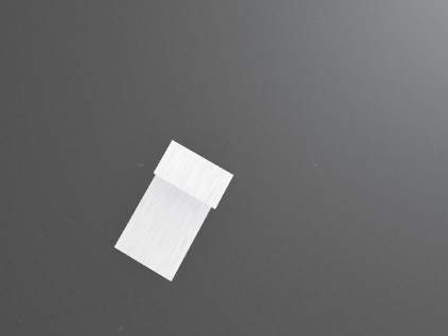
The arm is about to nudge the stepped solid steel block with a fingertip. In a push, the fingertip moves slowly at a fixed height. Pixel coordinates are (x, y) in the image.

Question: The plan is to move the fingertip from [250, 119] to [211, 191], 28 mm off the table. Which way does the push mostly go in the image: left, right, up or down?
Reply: down

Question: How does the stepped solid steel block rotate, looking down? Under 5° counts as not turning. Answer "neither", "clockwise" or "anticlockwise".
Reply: clockwise
